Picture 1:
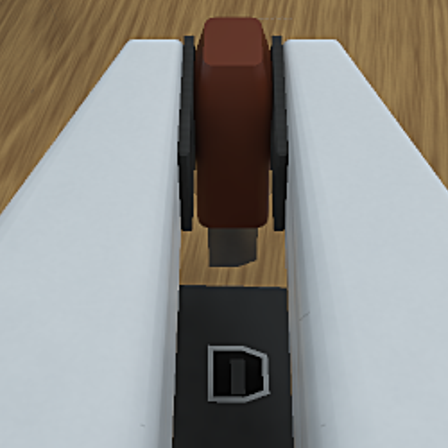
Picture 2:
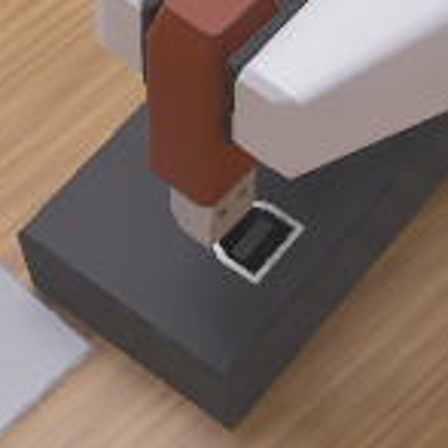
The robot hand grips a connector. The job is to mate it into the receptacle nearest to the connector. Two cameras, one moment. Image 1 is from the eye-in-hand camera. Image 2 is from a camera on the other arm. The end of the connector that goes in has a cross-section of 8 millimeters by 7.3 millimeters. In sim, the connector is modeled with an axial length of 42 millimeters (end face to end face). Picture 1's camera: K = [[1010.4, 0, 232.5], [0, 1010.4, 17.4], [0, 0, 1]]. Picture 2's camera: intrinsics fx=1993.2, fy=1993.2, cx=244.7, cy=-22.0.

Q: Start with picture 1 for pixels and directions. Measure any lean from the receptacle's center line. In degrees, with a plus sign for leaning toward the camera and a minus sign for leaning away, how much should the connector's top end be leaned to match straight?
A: -5°
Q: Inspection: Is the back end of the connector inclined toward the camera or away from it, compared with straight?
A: The back end is inclined 5° toward the camera.
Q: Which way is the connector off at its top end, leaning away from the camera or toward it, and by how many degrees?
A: Toward the camera, 5°
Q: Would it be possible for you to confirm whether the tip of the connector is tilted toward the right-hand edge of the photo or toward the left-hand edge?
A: It is tilted toward the right-hand edge.
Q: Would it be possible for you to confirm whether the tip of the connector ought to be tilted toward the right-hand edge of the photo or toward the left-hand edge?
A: It ought to be tilted toward the left-hand edge.
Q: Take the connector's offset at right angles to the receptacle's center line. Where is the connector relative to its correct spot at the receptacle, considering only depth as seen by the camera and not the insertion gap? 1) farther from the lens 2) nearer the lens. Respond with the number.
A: 1
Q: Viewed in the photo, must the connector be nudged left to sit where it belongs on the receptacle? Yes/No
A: No
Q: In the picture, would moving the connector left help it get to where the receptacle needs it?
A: No
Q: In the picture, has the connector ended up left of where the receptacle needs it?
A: Yes
